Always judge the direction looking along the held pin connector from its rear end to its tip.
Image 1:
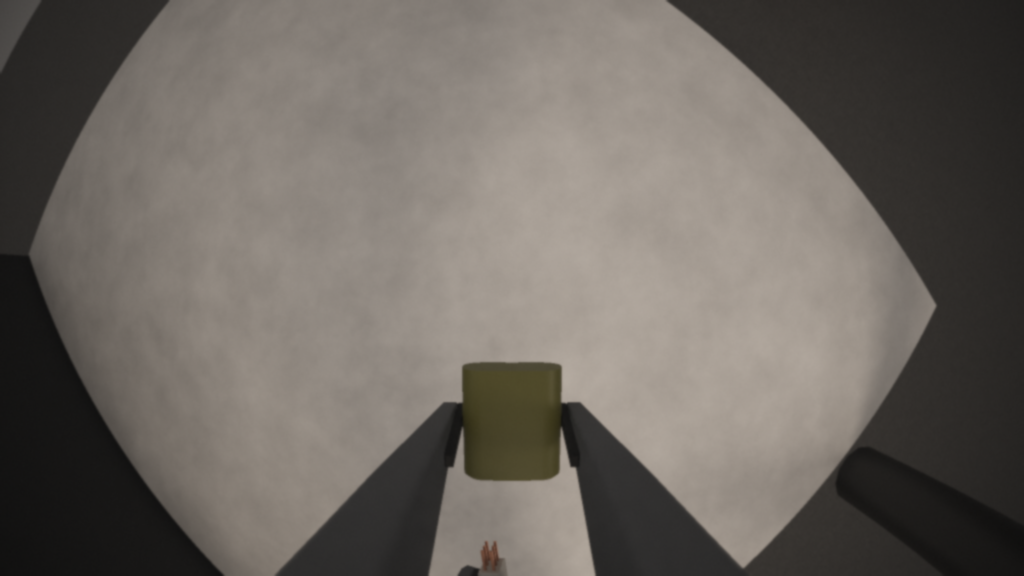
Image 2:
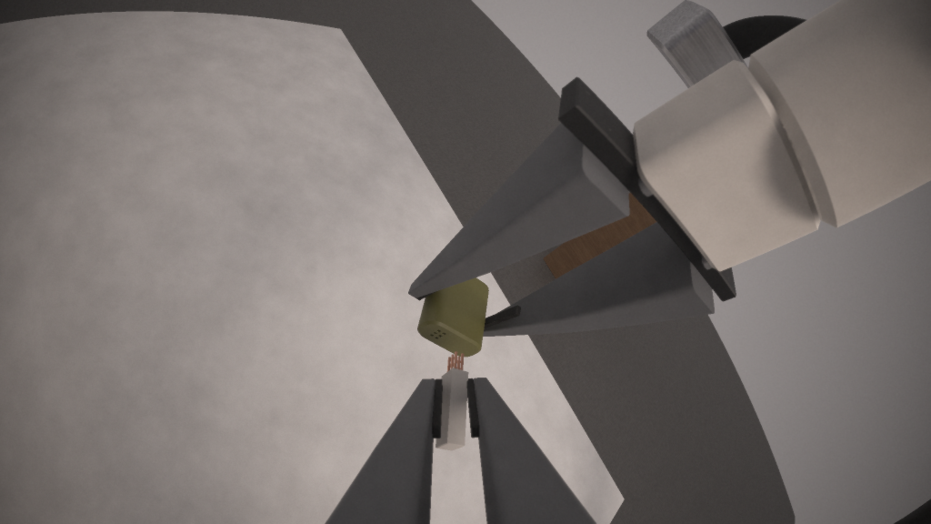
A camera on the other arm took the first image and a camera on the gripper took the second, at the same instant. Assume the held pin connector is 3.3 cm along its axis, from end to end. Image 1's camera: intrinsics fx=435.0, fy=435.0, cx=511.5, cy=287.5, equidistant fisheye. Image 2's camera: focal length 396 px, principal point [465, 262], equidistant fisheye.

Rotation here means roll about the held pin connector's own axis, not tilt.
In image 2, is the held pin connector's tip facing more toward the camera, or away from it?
Away
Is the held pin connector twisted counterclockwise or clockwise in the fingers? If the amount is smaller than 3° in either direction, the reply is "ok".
Clockwise
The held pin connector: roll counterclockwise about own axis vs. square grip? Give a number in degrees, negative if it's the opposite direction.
-28
